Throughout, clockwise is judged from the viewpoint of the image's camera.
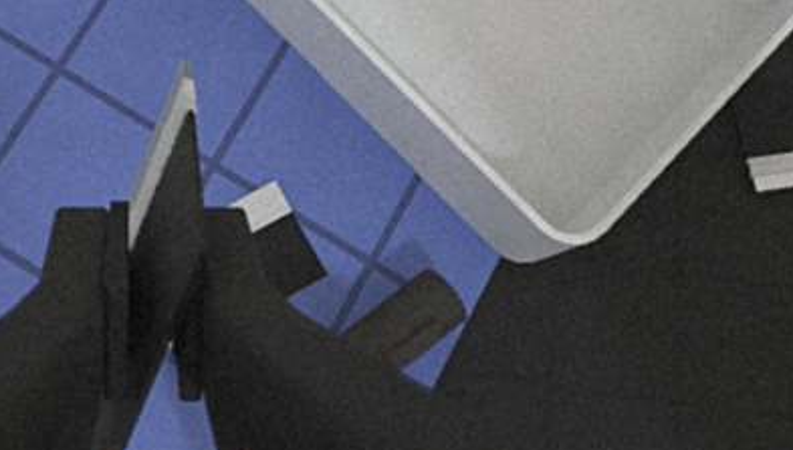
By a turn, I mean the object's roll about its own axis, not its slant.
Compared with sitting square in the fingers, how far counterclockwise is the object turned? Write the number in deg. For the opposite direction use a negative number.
-19
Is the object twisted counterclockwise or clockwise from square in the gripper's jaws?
Clockwise
